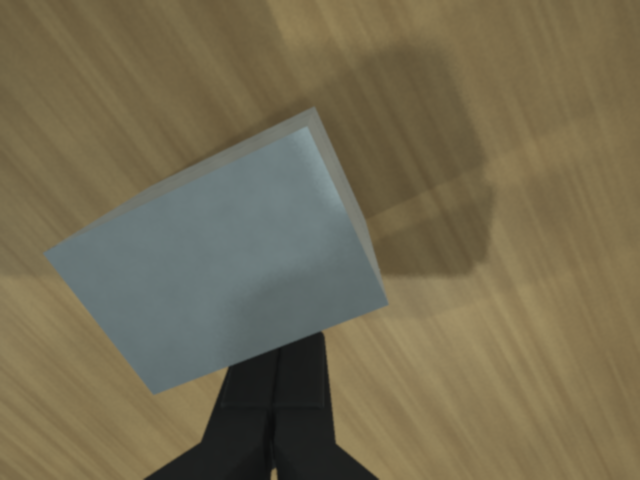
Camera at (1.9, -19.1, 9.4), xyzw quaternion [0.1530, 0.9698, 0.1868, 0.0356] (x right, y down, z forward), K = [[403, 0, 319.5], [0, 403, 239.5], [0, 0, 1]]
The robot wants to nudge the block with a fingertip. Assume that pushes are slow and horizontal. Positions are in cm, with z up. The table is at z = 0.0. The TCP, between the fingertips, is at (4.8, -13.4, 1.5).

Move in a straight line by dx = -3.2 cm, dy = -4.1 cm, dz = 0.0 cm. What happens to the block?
It slides, and turns counterclockwise by about 35° (seen from above).

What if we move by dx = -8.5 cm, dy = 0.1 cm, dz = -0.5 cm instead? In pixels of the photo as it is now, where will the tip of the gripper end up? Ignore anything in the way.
(637, 258)
